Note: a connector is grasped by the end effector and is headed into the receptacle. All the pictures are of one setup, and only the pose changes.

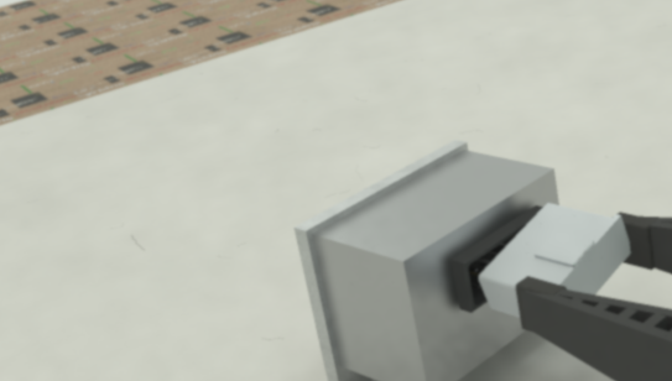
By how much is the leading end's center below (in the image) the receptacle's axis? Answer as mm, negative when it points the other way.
-2.2
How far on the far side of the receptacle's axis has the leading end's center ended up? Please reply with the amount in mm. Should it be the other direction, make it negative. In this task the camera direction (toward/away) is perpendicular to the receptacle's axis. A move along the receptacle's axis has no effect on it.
+0.6
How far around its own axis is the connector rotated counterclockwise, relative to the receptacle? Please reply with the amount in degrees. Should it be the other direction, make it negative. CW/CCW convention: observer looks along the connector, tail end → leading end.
+14
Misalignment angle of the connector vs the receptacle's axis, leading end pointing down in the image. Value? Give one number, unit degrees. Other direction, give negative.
0
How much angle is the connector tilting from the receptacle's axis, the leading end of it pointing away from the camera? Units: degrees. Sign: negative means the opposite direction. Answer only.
0
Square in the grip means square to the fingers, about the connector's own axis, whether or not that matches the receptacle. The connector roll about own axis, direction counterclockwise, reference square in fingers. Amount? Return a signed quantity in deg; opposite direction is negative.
+14
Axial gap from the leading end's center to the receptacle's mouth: 2.6 mm

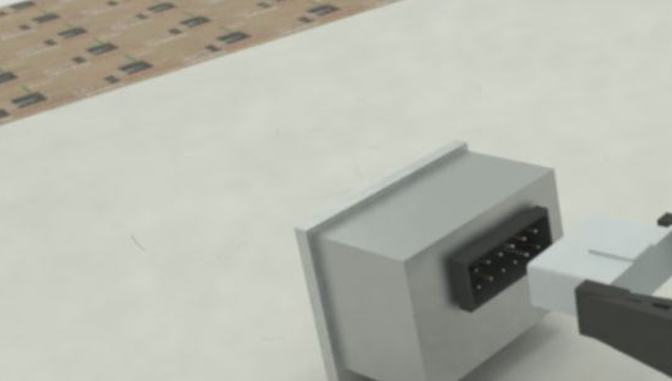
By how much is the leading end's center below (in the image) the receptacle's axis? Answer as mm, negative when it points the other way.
-4.9
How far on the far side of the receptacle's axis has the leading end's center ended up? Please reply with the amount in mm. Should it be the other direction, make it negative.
-4.6
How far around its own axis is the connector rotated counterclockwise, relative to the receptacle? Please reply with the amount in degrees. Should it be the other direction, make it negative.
-1
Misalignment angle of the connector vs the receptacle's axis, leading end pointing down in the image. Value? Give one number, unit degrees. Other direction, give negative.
+1
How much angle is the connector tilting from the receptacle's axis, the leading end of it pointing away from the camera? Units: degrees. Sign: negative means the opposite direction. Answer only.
-5
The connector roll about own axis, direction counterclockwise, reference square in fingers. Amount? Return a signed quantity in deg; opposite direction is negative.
0
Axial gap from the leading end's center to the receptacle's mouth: 24.1 mm

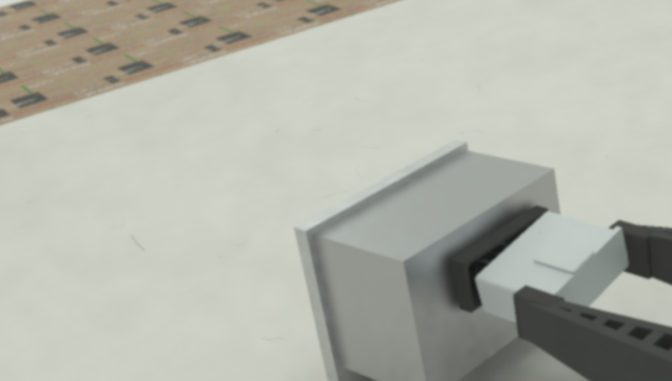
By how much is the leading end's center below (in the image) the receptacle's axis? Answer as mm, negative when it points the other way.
-0.2
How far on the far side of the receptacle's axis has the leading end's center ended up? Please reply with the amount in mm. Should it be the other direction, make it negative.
-0.1
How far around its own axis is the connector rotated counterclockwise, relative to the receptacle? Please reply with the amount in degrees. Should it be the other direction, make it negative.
+9
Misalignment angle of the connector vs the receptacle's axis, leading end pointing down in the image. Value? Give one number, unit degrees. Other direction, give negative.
-2
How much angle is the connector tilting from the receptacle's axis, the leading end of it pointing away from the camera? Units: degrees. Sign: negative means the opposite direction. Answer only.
-2
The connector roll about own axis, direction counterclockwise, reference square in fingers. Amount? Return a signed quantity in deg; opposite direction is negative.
+9
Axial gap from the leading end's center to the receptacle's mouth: 2.4 mm

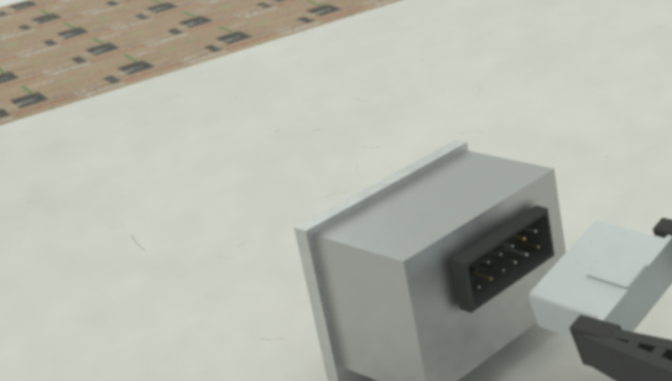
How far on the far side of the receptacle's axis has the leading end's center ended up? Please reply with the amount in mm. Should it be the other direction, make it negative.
+8.0
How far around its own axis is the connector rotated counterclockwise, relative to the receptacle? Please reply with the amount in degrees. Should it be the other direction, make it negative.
+14
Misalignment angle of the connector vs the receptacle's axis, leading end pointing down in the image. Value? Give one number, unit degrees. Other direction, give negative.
-2
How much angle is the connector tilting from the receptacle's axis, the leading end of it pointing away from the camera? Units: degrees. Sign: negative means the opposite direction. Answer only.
-2
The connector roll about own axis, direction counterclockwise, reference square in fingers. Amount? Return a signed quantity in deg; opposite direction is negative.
0
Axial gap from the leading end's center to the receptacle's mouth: 17.6 mm

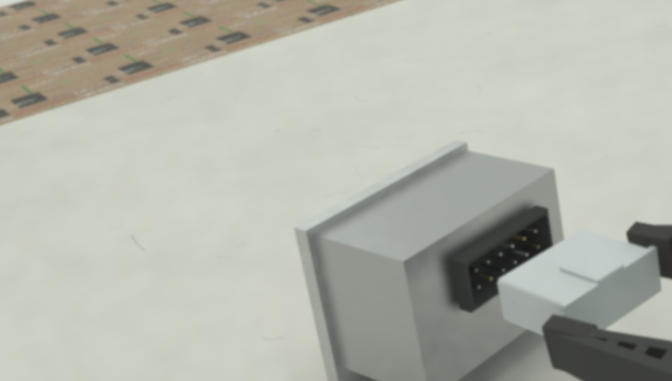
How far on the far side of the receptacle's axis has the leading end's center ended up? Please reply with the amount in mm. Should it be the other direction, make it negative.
-8.2
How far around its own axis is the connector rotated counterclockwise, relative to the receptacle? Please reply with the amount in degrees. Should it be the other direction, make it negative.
0
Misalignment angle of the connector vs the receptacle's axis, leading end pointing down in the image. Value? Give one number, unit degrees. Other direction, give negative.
-3
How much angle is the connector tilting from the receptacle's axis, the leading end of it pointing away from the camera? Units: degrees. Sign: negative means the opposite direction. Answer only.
+4
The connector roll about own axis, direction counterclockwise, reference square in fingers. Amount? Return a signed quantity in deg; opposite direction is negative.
-8
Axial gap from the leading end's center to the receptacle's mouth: 21.0 mm

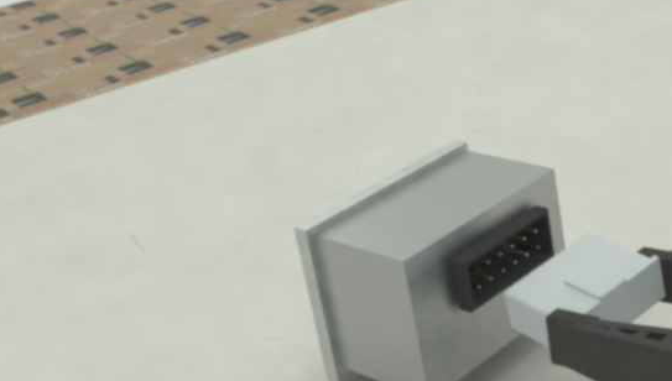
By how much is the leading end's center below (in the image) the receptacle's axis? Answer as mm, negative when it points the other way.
+2.7
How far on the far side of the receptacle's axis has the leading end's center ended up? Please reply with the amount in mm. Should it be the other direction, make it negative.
+2.0
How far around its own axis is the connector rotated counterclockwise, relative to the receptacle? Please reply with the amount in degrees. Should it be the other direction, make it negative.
+7
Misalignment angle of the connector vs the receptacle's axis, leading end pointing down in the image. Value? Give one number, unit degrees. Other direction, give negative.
-7
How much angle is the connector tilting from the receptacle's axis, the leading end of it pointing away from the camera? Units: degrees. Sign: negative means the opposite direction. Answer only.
+4
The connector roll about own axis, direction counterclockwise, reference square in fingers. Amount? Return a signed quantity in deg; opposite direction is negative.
+11
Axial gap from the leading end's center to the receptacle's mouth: 16.4 mm

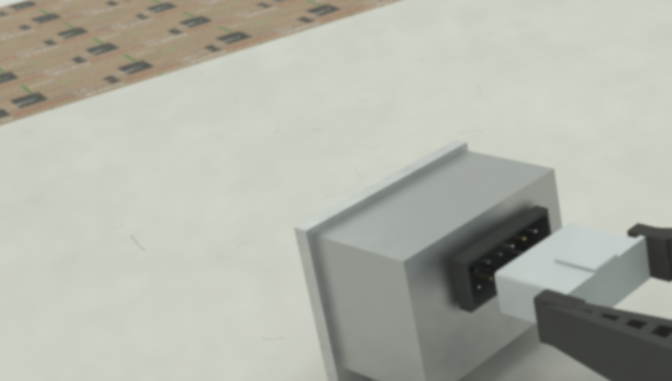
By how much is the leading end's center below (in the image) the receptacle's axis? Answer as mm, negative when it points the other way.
0.0
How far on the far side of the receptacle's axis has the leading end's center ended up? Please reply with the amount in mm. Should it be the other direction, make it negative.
0.0
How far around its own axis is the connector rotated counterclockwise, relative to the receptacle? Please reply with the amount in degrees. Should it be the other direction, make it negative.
0
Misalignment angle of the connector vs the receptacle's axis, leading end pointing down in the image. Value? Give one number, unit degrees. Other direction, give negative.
0
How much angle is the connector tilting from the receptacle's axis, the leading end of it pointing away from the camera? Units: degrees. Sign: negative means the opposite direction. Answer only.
0
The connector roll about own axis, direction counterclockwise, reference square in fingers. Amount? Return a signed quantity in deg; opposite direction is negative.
0
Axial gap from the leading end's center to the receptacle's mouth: 10.8 mm

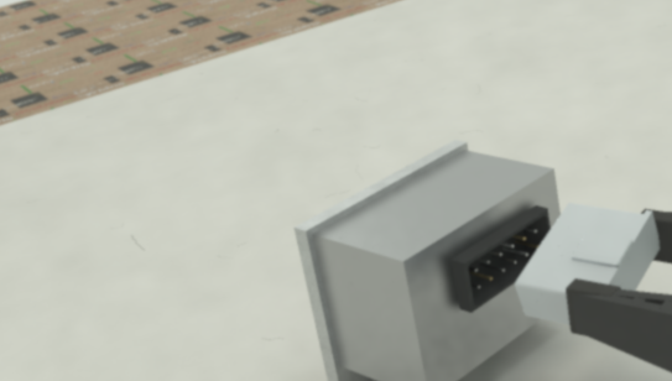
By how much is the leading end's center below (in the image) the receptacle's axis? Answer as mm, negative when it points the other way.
-3.5
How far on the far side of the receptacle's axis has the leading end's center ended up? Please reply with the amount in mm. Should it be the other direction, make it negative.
-2.6
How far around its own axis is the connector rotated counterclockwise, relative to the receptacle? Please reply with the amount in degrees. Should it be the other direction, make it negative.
+15
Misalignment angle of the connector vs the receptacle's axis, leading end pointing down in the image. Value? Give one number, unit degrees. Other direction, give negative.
+4
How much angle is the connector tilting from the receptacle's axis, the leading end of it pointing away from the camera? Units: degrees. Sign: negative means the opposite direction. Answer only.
-9
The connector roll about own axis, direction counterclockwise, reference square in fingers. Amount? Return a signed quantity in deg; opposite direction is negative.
+15
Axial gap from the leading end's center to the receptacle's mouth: 16.2 mm
